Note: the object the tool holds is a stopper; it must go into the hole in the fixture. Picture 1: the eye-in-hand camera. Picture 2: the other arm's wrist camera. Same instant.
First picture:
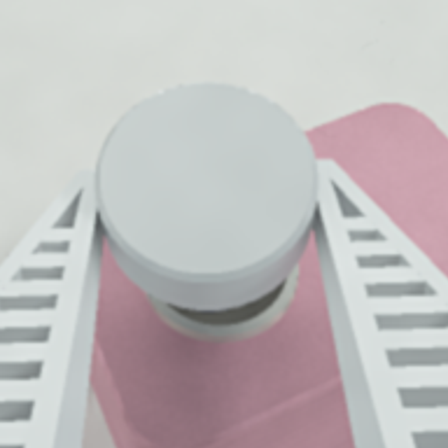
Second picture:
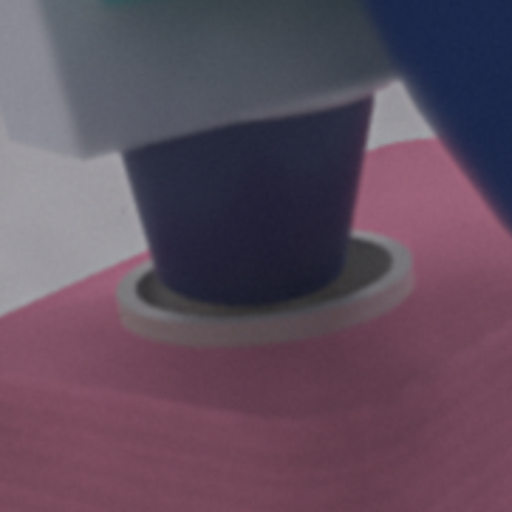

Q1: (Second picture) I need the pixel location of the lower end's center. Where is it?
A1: x=250, y=261

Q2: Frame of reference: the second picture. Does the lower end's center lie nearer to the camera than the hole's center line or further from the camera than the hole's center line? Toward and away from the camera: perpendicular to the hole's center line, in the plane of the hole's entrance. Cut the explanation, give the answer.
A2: Nearer

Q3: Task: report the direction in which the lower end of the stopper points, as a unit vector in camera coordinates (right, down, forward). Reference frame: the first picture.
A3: [0.04, 0.63, 0.77]

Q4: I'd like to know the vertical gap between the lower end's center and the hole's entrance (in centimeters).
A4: 0.19

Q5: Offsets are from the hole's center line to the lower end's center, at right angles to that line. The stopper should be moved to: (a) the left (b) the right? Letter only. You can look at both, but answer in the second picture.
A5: b

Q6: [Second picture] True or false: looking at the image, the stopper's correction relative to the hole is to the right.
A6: True

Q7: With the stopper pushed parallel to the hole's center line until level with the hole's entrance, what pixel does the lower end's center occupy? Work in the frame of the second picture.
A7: x=252, y=279

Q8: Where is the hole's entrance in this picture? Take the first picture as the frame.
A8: x=219, y=262

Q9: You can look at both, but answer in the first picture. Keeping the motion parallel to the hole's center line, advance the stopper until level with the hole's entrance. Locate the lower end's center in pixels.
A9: x=209, y=267

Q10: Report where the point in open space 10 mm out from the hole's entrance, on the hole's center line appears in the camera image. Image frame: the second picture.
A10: x=252, y=177

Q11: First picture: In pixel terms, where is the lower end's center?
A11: x=209, y=261

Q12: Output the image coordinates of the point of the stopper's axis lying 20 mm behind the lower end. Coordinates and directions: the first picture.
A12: x=207, y=214

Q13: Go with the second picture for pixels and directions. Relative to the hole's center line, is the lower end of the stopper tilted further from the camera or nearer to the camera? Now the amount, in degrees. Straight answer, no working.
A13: 10° further

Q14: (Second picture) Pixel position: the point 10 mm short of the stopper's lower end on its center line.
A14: x=245, y=170

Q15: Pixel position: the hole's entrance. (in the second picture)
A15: x=264, y=272

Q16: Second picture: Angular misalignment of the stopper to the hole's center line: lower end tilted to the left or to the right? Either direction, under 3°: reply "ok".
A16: Left

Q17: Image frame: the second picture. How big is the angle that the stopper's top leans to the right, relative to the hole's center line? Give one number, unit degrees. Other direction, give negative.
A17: 4

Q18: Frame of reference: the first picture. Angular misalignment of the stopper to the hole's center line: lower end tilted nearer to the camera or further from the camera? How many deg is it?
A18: 11° further

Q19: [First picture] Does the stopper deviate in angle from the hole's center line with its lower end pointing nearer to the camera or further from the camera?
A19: Further
